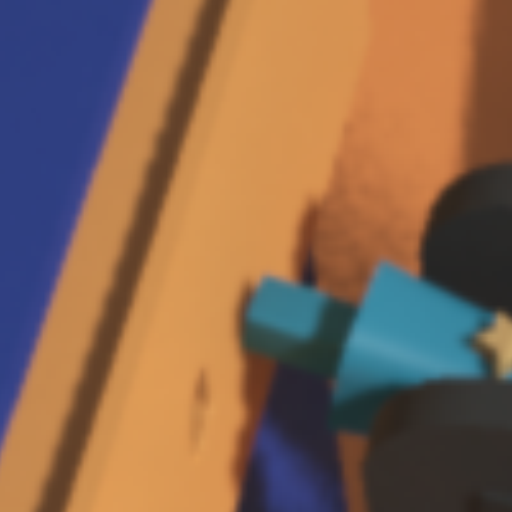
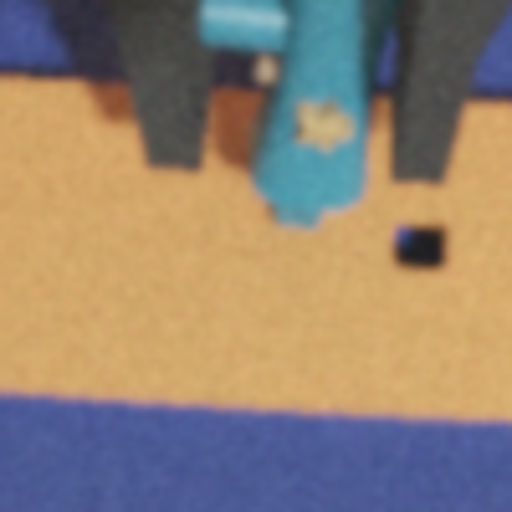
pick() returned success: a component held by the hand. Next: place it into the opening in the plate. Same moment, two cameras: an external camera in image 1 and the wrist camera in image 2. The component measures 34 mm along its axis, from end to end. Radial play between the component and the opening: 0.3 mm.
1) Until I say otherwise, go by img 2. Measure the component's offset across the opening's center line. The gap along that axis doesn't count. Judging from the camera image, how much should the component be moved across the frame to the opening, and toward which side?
10.9 mm toward the right
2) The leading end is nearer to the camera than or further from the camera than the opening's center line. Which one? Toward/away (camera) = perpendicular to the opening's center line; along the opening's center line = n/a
further
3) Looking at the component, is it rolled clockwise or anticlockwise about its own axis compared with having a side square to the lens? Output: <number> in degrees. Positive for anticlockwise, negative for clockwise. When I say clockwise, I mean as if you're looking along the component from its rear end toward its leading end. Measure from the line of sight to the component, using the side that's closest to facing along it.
+7
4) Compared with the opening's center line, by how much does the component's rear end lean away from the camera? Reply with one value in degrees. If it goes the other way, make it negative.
+13
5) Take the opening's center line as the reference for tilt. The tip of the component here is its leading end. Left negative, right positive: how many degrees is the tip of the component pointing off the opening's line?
-5°
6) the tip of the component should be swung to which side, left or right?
right
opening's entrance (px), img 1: x=200, y=412
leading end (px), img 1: x=251, y=310
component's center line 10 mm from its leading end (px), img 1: x=392, y=358
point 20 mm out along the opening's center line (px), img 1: x=503, y=447
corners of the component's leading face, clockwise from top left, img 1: x=265, y=268, x=258, y=306, x=238, y=352, x=245, y=314
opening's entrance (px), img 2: x=420, y=243
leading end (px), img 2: x=297, y=210
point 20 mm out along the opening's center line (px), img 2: x=443, y=134
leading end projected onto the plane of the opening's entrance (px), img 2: x=297, y=213
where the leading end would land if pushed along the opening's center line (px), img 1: x=241, y=309
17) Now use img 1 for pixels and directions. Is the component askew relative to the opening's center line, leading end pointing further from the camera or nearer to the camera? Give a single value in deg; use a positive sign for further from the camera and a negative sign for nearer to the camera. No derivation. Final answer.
-6
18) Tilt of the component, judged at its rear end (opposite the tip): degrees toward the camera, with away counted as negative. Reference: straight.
-6°
